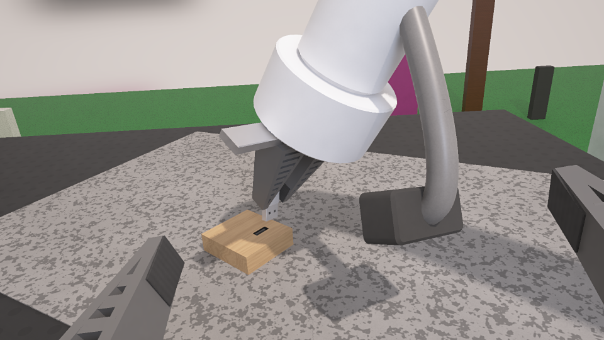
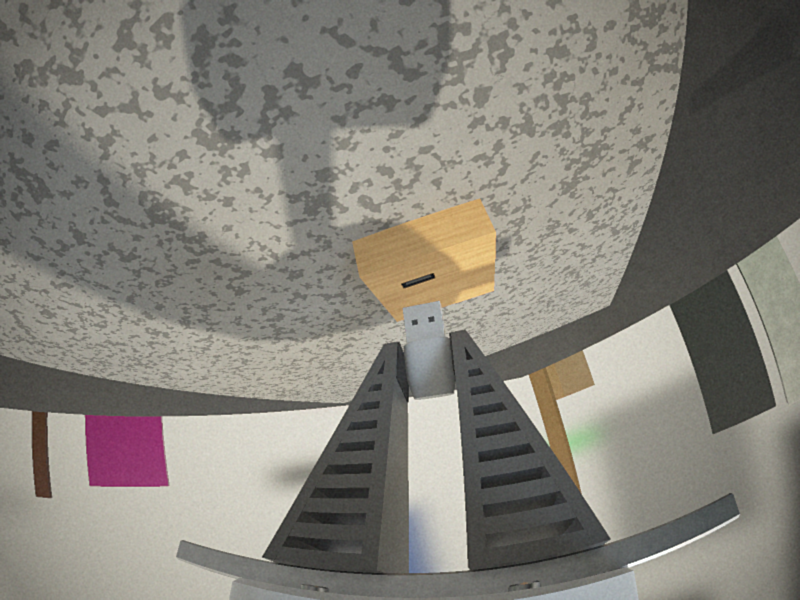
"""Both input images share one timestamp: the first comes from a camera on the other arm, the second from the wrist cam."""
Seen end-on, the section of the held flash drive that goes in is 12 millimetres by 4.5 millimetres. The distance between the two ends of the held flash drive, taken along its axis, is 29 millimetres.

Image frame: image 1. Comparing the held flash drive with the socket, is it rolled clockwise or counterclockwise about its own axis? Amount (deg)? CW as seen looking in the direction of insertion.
0 degrees

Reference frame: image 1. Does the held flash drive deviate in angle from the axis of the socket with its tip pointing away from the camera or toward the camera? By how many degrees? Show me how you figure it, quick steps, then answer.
If it were straight, the held flash drive would be seen about 61° from end-on
It's seen about 66° from end-on
Its rear end leans 66 - 61 = 5° away from the camera, so its tip points toward the camera
Final answer: Toward, 5 degrees

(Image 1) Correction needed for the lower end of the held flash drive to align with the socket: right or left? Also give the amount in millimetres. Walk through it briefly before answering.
Tip at (269, 218), socket at (260, 231)
Gap along the axis ≈ 14.2 mm
Pushed straight in, it lands at (271, 235)
Its miss has a component of 10.2 px right
Scale that way ≈ 1.34 px/mm
Offset = 10.2 / 1.34 = 7.6 mm
Final answer: Left, 7.6 mm

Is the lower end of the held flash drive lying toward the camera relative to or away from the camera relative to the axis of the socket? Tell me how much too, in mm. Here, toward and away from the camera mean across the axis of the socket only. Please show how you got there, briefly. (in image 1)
Image 1: tip at (269, 218), socket at (260, 231)
Image 2: tip at (421, 306), socket at (418, 280)
Let g be the gap along the axis, d the offset away from image 1's camera, and s the offset to the right in image 1
s ≈ 7.6 mm
In image 1 it looks 8.1 mm out along the axis: 0.86 g + 0.51 d - 0.01 s = 8.1
In image 2 it looks -1.2 mm across the axis (right is positive): -0.61 d - 0.79 s = -1.2
Solving: g = 14.2 mm, d = -7.9 mm
Final answer: Toward, 7.9 mm

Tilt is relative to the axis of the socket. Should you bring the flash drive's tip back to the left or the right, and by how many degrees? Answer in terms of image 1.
The right, 6°

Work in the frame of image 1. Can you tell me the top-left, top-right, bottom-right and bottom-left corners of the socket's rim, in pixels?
(252, 233), (264, 226), (269, 228), (257, 235)

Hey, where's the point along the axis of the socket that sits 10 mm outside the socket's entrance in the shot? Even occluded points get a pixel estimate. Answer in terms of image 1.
(259, 219)

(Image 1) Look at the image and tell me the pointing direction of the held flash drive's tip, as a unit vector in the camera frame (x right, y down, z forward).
[-0.04, 0.96, 0.29]

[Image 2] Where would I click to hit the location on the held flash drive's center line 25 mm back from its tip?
(432, 383)

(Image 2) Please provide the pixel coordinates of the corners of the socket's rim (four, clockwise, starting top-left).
(400, 283), (433, 272), (435, 278), (403, 288)

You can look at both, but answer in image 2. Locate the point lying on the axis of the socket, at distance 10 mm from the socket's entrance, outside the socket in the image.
(425, 305)

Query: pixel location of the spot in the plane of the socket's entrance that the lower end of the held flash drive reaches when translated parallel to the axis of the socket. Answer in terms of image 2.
(410, 268)

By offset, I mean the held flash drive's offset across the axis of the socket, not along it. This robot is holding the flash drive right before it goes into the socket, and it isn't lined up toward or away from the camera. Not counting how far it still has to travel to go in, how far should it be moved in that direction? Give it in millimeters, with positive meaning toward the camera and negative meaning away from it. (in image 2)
-10.8 mm

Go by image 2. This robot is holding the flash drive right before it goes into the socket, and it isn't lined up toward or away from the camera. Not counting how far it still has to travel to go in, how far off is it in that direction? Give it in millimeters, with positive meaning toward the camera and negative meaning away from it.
+10.8 mm
